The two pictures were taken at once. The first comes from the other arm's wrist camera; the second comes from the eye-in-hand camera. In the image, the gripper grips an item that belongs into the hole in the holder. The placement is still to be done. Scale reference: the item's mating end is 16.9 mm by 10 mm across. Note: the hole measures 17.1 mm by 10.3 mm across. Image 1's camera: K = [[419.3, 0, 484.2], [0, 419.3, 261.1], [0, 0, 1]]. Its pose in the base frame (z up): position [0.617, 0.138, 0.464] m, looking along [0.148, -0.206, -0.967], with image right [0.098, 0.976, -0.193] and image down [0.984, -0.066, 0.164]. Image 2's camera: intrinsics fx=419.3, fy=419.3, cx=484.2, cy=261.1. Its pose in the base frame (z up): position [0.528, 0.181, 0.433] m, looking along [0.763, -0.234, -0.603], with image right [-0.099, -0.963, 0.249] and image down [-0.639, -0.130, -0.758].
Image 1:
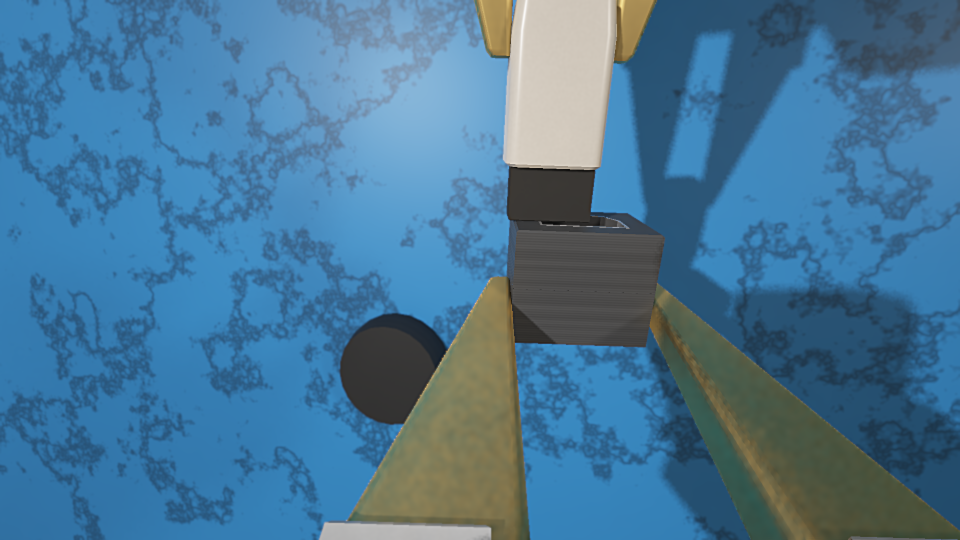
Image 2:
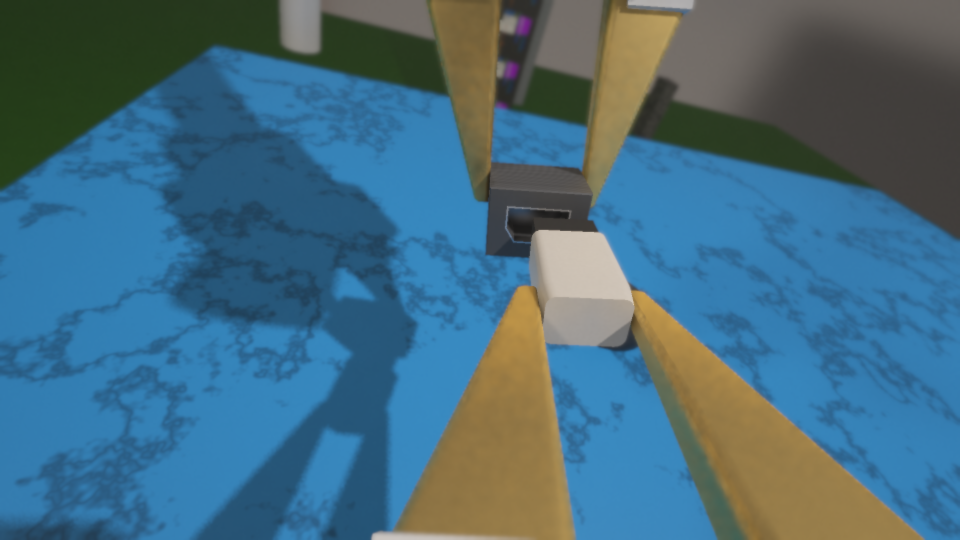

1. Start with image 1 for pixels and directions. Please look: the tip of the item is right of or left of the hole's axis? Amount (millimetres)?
Left, 7 mm
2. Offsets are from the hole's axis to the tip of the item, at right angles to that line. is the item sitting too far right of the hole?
no
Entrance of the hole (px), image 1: [579, 220]
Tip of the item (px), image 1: [545, 216]
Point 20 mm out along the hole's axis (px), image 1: [590, 122]
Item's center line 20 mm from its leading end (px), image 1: [553, 120]
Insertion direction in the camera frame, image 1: [-0.04, 0.95, 0.31]
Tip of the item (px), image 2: [560, 234]
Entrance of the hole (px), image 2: [536, 226]
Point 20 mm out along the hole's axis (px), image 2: [543, 261]
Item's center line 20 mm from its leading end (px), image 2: [571, 270]
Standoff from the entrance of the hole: 0 mm
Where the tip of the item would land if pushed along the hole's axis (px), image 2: [560, 234]
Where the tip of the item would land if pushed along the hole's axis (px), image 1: [545, 217]
